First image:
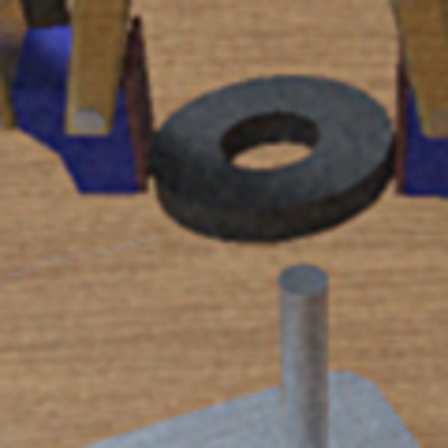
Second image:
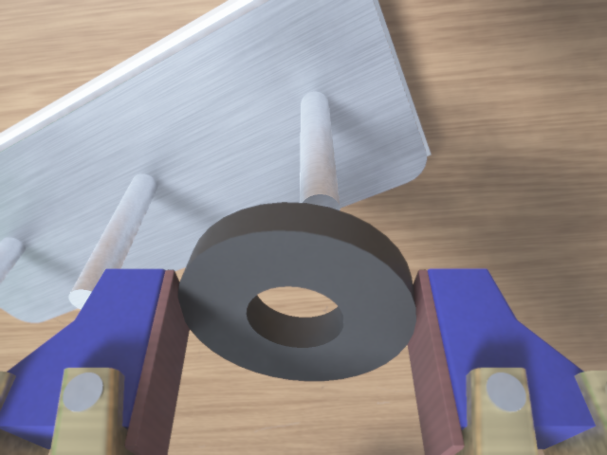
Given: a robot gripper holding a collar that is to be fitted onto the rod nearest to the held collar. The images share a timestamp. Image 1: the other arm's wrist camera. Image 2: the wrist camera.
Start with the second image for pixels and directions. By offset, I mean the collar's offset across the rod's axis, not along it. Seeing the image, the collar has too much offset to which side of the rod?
The left
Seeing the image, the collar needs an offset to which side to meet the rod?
The right
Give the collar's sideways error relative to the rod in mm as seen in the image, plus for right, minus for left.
-4.1 mm
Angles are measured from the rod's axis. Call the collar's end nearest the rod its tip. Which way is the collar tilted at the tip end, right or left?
Right
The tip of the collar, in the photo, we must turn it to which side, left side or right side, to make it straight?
left
